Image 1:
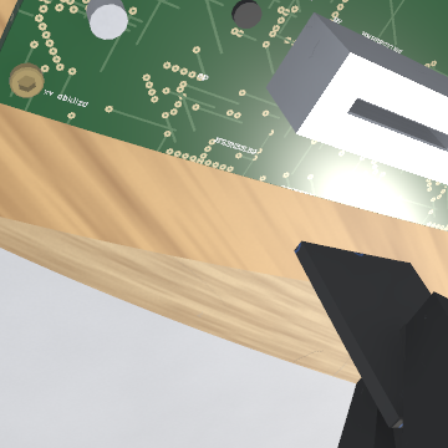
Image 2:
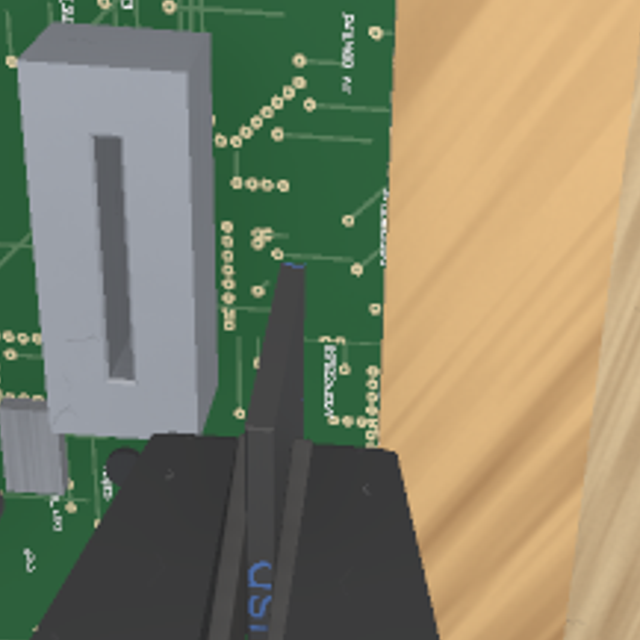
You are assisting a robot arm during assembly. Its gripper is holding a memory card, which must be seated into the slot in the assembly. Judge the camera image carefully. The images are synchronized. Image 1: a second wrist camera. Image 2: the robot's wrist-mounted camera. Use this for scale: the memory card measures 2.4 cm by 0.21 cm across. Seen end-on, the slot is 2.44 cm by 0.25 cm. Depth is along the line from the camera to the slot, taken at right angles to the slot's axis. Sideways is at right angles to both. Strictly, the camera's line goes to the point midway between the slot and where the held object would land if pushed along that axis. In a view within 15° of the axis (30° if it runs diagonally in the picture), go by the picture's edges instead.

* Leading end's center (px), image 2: [292, 388]
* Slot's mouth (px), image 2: [113, 265]
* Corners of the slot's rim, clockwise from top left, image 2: [92, 137], [119, 139], [133, 381], [108, 380]
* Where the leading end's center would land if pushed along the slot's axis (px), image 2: [306, 330]
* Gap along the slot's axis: 13.0 mm
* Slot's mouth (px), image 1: [406, 126]
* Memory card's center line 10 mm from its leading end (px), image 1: [383, 302]
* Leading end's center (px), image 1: [355, 256]
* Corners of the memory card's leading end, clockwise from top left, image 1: [300, 239], [409, 261], [402, 270], [293, 249]
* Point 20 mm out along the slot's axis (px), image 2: [67, 352]
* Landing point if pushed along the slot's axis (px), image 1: [322, 205]
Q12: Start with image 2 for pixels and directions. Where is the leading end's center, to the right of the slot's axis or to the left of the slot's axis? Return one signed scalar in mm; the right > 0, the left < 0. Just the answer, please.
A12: 19.3
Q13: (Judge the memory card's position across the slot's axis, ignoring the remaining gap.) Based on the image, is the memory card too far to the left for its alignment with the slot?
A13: No
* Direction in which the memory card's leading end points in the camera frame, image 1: [-0.39, -0.56, 0.73]
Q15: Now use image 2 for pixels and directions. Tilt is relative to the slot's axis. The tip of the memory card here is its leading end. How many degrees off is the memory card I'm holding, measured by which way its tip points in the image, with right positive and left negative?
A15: -2°
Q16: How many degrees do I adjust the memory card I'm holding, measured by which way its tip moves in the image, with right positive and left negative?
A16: 2°
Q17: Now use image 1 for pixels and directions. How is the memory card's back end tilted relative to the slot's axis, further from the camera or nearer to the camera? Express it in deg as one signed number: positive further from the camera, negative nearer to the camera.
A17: 1
